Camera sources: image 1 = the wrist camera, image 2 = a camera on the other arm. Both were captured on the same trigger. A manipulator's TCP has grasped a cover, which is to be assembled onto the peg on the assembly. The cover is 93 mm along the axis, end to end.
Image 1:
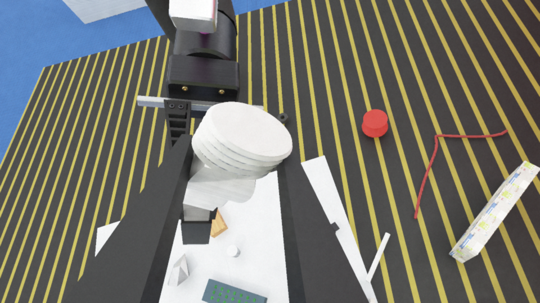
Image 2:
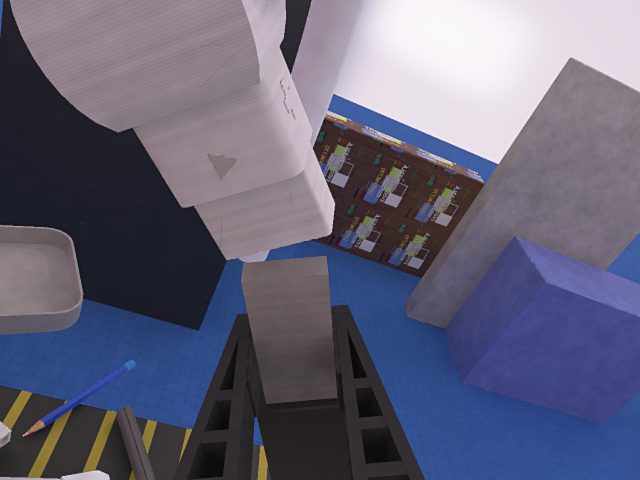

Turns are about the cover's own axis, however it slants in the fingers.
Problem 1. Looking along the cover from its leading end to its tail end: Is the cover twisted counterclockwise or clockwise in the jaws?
counterclockwise
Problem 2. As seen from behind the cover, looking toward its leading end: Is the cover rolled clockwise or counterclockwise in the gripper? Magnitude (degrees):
clockwise, 4.1°
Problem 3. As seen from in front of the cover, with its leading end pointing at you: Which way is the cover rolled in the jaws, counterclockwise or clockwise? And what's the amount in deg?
counterclockwise, 4.1°
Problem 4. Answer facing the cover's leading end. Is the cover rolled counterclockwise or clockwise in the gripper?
counterclockwise
